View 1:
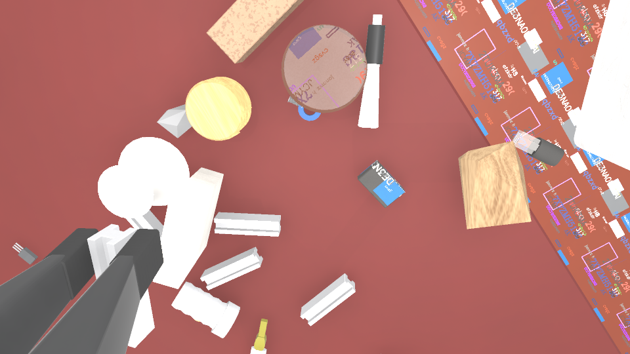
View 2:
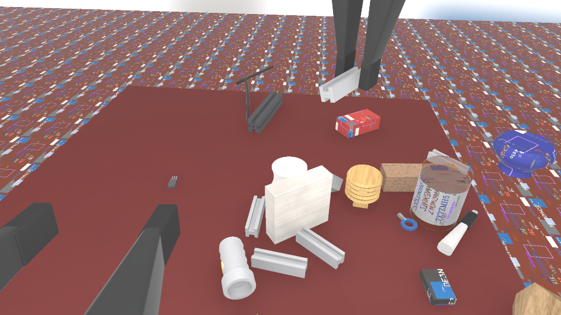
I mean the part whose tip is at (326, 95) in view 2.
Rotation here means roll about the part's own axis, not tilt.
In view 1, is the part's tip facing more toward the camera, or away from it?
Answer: away
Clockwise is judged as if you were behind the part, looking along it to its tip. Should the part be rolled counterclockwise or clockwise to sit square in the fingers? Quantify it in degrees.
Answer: counterclockwise, 18 degrees
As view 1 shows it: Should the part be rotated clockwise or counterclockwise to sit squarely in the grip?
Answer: counterclockwise
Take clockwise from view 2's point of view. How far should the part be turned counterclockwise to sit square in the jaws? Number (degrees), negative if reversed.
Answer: -18
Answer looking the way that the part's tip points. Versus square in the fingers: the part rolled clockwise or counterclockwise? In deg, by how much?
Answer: clockwise, 18 degrees
